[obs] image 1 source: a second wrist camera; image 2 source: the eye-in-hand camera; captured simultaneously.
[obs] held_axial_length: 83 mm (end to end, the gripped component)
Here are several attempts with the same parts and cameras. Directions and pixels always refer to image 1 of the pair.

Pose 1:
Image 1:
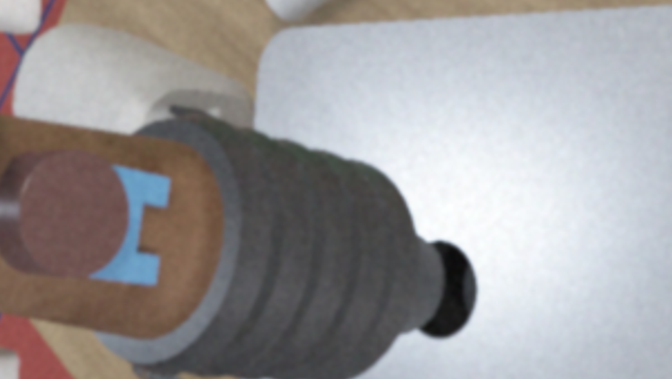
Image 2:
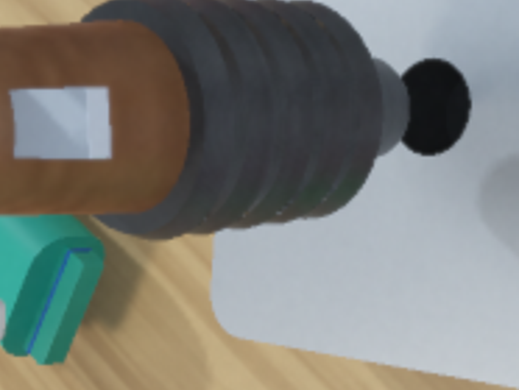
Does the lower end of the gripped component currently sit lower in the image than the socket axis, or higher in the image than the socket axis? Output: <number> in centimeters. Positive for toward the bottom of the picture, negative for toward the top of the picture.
-0.08
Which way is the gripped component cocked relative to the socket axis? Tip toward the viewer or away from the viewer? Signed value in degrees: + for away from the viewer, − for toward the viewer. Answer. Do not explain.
+3
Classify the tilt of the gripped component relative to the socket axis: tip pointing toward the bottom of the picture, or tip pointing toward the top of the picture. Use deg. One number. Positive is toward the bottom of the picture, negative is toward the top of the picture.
+6
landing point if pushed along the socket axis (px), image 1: (453, 283)
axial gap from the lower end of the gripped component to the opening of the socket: 1.05 cm

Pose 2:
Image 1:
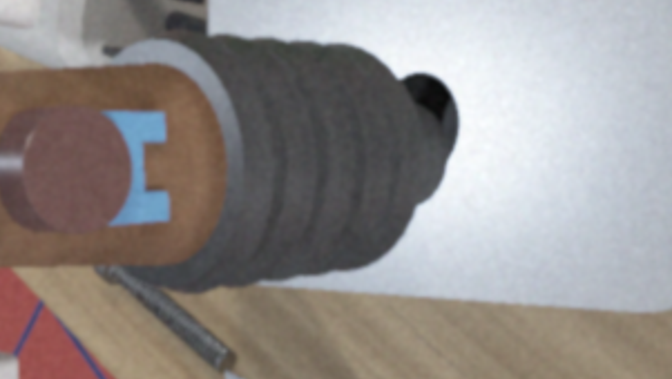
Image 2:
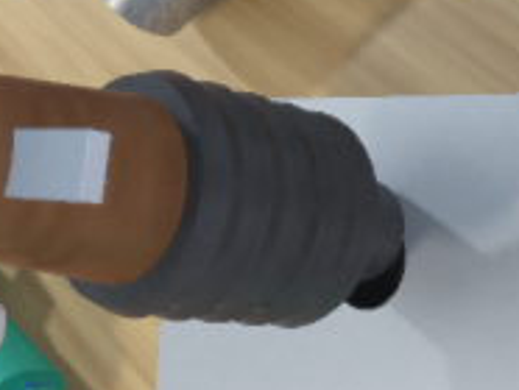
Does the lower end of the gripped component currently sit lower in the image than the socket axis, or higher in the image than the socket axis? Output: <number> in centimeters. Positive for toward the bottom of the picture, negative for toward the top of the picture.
+0.43
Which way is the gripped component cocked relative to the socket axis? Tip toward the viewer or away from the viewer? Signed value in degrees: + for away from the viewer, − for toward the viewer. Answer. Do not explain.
0
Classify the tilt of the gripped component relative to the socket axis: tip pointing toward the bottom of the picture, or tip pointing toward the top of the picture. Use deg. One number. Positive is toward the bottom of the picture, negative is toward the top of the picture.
-3
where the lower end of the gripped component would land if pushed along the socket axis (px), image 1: (414, 155)
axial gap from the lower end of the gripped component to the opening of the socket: 0.11 cm

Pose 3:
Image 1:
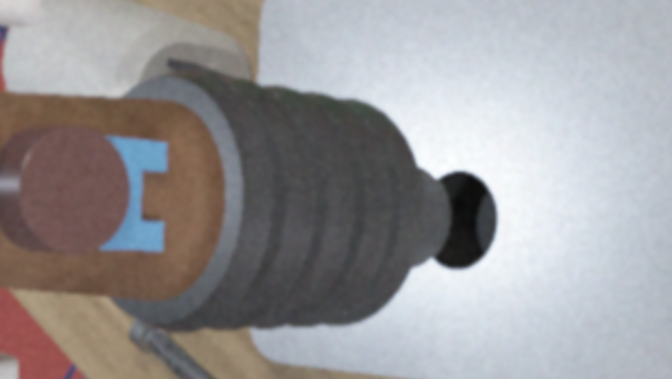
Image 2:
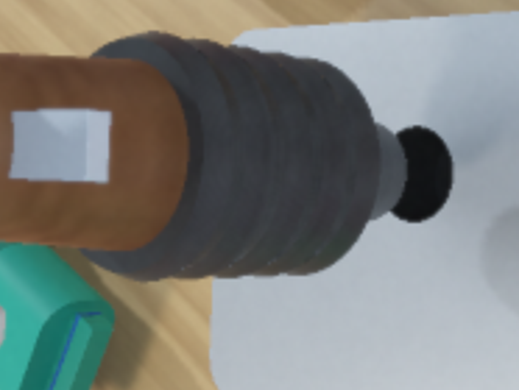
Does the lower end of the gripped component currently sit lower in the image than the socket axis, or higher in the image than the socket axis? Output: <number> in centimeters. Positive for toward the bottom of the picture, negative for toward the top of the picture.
0.00
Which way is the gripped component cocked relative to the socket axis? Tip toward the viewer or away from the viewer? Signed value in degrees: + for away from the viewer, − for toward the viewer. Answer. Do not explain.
0
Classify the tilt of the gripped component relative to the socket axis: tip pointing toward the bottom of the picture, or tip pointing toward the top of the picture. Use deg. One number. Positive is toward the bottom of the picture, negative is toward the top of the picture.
0
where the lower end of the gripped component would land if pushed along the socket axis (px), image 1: (457, 220)
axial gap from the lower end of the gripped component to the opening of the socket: 1.05 cm

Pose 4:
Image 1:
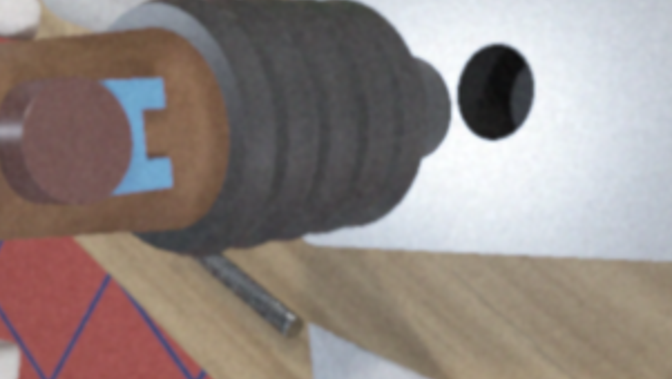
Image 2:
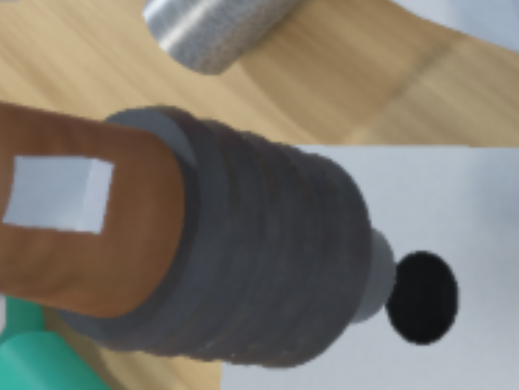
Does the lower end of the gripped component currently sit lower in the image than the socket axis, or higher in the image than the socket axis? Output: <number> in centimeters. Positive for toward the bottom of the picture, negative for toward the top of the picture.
+0.37
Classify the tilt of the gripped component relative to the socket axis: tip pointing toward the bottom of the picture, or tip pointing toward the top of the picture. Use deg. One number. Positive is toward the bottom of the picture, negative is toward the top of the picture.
-8
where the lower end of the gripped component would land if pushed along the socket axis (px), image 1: (487, 116)
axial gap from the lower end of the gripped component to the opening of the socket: 1.68 cm
